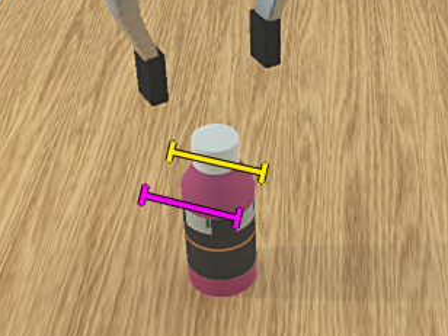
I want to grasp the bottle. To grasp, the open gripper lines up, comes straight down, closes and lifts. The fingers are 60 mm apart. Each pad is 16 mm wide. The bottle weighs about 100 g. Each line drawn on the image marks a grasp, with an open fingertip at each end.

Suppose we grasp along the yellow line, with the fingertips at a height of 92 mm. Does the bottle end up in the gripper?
Yes.
